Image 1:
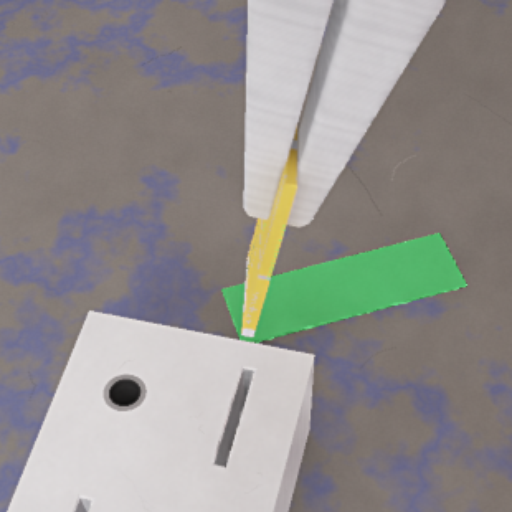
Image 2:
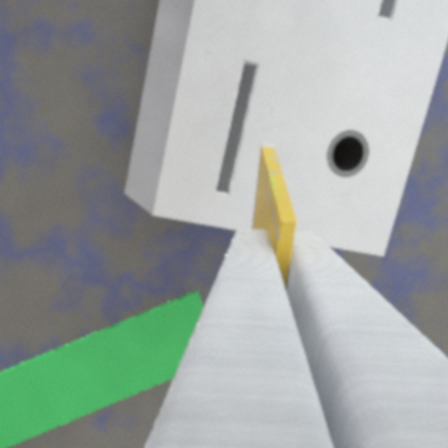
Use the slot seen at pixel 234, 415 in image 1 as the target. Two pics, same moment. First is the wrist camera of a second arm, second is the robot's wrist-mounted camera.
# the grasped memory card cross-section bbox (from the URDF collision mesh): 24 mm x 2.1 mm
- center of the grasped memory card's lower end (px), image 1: (249, 296)
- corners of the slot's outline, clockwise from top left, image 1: (242, 367), (254, 369), (225, 466), (213, 463)
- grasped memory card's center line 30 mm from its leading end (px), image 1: (289, 156)
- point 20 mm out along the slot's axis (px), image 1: (230, 362)
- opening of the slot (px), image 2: (236, 129)
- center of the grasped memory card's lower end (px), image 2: (259, 212)
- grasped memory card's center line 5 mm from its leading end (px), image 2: (261, 224)
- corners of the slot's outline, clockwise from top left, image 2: (244, 62), (257, 65), (228, 193), (216, 191)
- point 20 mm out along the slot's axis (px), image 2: (271, 136)
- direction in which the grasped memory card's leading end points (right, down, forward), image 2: [0.03, -0.57, 0.82]
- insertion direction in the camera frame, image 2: [-0.21, -0.36, 0.91]
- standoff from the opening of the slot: 24.9 mm
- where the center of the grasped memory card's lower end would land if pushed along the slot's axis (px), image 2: (218, 193)
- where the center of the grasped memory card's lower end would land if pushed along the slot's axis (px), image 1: (252, 368)
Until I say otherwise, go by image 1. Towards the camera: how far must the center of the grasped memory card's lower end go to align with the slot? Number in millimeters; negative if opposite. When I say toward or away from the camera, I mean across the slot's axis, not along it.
11.7
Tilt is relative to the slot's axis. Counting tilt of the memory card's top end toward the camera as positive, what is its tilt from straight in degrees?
-12°
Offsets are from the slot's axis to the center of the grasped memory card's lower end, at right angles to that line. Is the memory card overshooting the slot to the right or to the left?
right
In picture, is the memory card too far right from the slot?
Yes
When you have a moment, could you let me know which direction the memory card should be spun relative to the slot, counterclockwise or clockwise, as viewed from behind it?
Clockwise
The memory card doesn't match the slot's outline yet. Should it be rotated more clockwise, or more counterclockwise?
It should be rotated more clockwise.
